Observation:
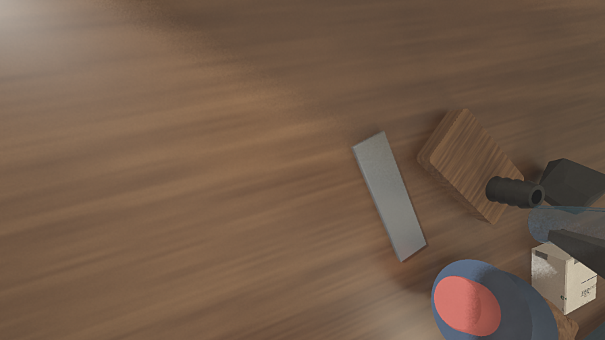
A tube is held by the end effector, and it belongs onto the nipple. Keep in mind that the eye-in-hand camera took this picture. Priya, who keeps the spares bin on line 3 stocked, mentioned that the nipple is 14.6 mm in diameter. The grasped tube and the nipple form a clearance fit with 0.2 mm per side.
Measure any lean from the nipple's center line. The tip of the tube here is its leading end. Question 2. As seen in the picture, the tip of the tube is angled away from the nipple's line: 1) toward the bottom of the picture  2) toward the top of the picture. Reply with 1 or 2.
1
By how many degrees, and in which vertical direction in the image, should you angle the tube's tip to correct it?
12° up
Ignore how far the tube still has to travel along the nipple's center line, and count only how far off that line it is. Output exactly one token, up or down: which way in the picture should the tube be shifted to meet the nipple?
up
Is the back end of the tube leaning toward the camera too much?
Yes
